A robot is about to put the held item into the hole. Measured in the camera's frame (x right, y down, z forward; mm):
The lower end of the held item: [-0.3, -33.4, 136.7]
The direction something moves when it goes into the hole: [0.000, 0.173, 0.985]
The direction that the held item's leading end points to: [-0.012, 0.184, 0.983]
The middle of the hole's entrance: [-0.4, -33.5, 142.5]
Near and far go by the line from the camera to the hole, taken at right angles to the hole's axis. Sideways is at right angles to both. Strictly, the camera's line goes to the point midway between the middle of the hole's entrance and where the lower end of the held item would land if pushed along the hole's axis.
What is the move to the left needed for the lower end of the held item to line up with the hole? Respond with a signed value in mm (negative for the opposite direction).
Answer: 0
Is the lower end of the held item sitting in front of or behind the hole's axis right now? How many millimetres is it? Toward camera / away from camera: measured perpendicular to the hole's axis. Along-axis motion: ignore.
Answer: In front, 1 mm
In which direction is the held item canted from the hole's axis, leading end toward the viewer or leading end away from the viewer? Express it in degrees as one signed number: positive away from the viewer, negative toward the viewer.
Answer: -1
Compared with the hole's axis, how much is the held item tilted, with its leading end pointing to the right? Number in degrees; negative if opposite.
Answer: -1
